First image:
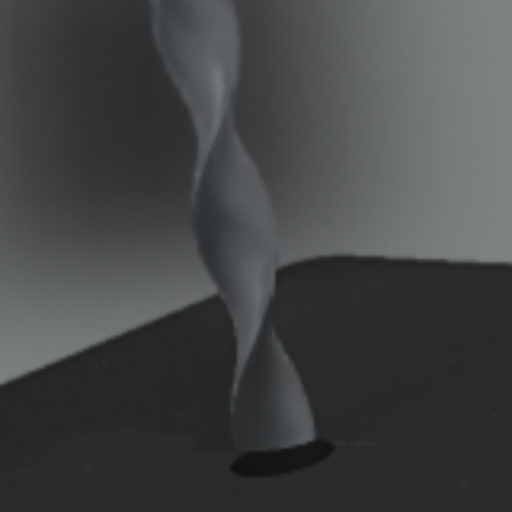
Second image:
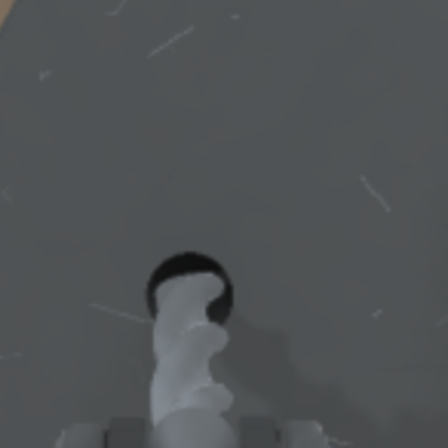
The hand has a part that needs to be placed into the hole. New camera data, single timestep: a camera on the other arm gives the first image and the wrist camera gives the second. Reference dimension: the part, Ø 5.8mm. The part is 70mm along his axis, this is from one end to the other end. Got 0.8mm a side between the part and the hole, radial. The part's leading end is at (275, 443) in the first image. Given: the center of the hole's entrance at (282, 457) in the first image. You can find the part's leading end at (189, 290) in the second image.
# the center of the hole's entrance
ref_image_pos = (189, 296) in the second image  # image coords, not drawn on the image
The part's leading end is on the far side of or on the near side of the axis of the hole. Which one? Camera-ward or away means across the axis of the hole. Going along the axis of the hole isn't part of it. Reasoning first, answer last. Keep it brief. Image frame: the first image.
The first image: leading end at (275, 443), hole at (282, 457)
The second image: leading end at (189, 290), hole at (189, 296)
Let g be the gap along the axis, d the offset away from the first image's camera, and s the offset to the right in the first image
s ≈ -0.3 mm
In the first image it looks 1.0 mm out along the axis: 0.95 g + 0.3 d = 1.0
In the second image it looks -0.5 mm out along the axis: 0.26 g + 0.9 d + 0.34 s = -0.5
Solving: g = 1.3 mm, d = -0.8 mm
Final answer: near side
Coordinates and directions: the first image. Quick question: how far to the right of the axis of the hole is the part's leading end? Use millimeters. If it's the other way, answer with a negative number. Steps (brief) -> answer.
Leading end at (275, 443), hole at (282, 457)
Gap along the axis ≈ 1.3 mm
Pushed straight in, it lands at (279, 461)
Its miss has a component of 4.1 px left
Scale that way ≈ 14.14 px/mm
Offset = 4.1 / 14.14 = 0.3 mm
Final answer: -0.3
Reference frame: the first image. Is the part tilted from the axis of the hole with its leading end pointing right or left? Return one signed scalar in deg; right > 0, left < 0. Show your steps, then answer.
Leading end at (275, 443)
30 mm back along its center line: (196, 32)
If it were straight, that would be at (196, 32)
The difference has a component of 0.5 px right
At about 14.5 px/mm, that's 0.5 / 14.5 = 0.0 mm
Its back end leans asin(0.0 / 30) = 0° that way
Final answer: 0
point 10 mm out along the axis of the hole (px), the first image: (256, 323)
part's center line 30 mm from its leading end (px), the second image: (191, 405)
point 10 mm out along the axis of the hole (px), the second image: (190, 329)
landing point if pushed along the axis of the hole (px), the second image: (189, 286)
